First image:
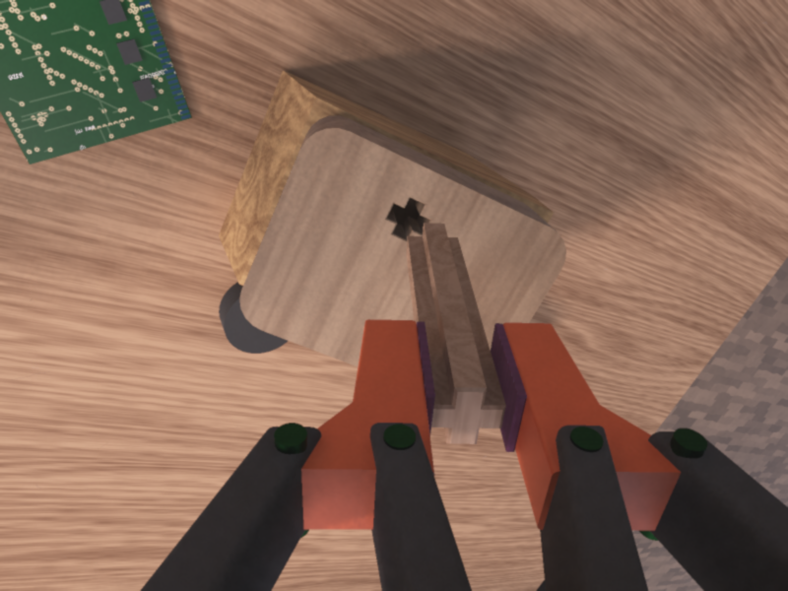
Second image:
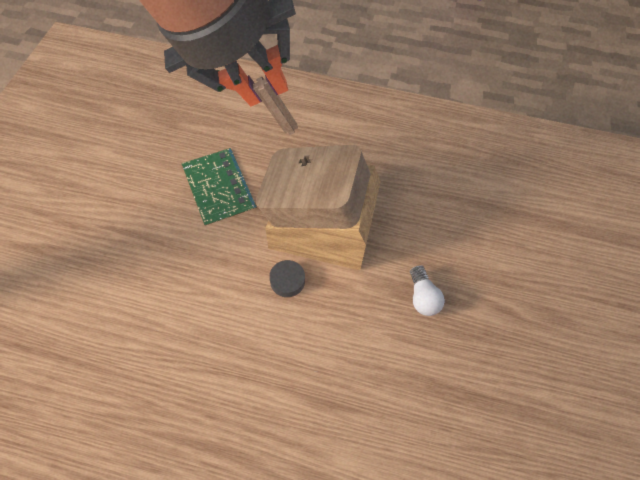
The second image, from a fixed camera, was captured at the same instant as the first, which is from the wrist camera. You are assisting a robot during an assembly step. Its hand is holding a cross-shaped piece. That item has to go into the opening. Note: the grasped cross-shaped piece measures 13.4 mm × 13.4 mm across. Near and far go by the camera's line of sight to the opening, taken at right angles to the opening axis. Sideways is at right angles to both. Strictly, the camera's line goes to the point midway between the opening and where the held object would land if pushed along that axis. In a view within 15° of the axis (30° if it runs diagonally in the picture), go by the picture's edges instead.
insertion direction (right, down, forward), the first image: [-0.07, -0.39, 0.92]
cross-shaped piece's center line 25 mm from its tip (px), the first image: [441, 294]
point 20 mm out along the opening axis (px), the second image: [297, 146]
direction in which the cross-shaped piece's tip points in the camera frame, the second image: [0.34, 0.38, 0.86]
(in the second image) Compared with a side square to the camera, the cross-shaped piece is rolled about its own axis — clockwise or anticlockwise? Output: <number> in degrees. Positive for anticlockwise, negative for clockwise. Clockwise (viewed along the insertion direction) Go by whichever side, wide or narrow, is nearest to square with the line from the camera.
-17
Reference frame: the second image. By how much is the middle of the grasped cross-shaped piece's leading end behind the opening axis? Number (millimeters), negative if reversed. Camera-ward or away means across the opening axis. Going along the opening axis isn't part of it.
4
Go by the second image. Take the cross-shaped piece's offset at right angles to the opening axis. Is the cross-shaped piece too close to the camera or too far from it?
Too far
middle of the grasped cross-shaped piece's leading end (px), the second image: [291, 128]
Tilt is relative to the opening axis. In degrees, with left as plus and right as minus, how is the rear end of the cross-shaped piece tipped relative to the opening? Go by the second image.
+4°
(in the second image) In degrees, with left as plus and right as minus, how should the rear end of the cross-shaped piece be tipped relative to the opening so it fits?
-4°
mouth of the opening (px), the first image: [408, 219]
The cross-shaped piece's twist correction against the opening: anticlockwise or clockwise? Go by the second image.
The twist correction is clockwise.
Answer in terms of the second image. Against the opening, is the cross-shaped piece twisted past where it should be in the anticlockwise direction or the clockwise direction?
anticlockwise
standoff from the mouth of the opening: 40 mm
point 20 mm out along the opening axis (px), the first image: [415, 237]
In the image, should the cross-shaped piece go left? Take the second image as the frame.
Yes
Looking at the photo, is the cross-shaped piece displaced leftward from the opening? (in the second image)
No
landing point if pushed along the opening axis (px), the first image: [415, 207]
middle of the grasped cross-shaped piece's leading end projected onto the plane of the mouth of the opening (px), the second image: [306, 156]
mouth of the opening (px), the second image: [305, 160]
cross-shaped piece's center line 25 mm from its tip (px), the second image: [280, 112]
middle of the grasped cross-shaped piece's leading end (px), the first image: [431, 245]
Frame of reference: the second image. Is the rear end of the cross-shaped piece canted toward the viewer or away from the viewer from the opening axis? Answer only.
toward
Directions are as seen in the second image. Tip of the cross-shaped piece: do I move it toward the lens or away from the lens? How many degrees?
Toward the lens, 9°
